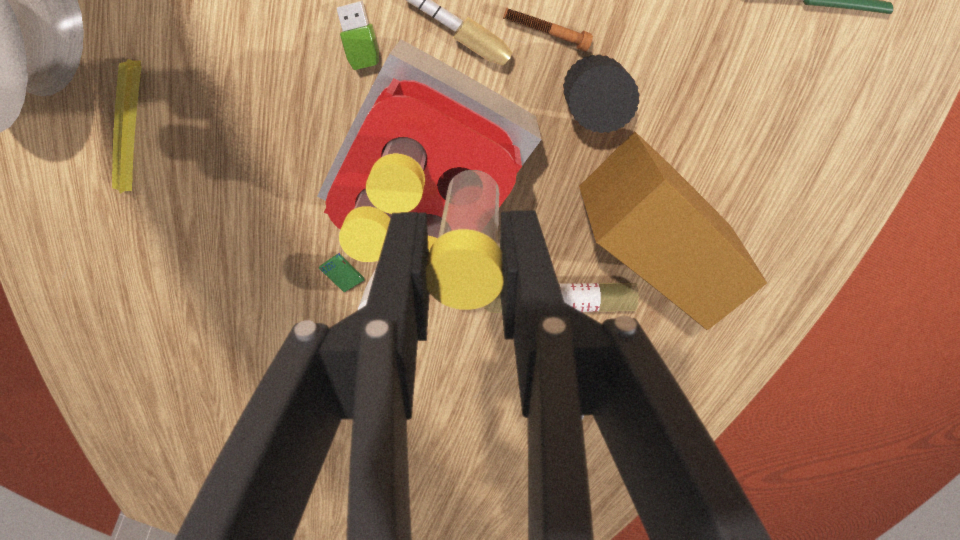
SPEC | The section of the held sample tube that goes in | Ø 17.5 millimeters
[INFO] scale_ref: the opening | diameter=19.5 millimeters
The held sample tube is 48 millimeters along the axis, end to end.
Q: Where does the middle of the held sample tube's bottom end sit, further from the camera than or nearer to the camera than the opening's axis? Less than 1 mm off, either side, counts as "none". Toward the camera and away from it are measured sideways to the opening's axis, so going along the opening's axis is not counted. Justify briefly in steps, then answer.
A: Tip at [473, 191], opening at [459, 187]
Gap along the axis ≈ 36.5 mm
Pushed straight in, it lands at [475, 147]
Its miss has a component of 41.1 px nearer to the camera
Scale that way ≈ 2.17 px/mm
Offset = 41.1 / 2.17 = 18.9 mm
So: nearer

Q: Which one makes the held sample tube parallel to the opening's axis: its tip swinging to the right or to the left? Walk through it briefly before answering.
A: Tip at [473, 191]
30 mm back along its center line: [467, 241]
If it were straight, that would be at [471, 240]
The difference has a component of 3.4 px to the left
At about 3.41 px/mm, that's 3.4 / 3.41 = 1.0 mm
Its back end leans asin(1.0 / 30) = 2° that way, so its tip points to the right
So: left
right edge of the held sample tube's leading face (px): [496, 193]
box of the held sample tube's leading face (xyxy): [450, 170, 496, 210]
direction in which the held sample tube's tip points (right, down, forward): [0.05, -0.62, 0.78]
